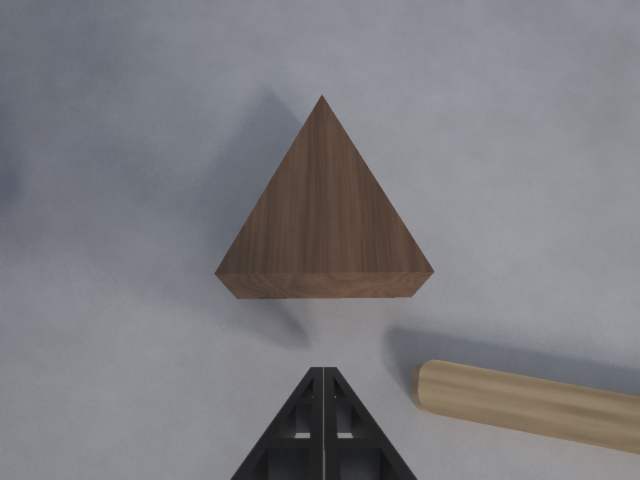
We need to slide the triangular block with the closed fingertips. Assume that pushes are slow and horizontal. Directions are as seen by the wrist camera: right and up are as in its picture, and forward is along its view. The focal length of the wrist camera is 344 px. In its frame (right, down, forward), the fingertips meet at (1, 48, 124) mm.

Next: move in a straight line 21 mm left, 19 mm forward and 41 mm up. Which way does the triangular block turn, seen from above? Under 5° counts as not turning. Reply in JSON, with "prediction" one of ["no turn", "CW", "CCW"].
{"prediction": "CW"}

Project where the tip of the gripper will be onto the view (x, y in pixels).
(273, 256)
